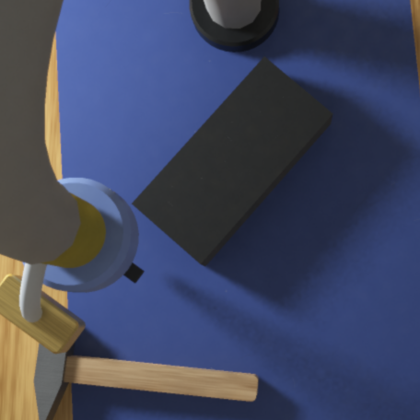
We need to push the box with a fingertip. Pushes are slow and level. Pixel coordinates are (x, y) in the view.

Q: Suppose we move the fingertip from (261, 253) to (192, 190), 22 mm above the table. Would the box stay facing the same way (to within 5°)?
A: No
